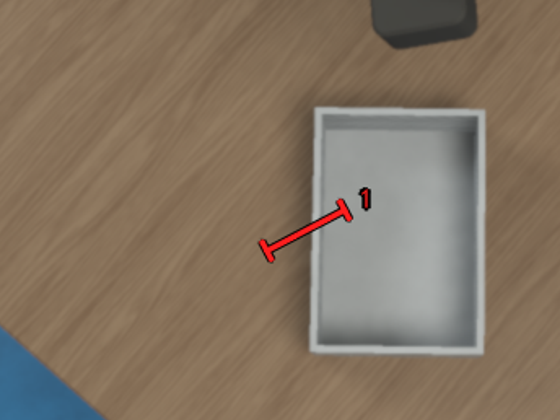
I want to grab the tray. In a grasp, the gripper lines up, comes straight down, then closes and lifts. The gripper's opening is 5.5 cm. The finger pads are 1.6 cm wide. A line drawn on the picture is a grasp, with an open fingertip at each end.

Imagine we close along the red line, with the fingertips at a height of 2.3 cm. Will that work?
Yes
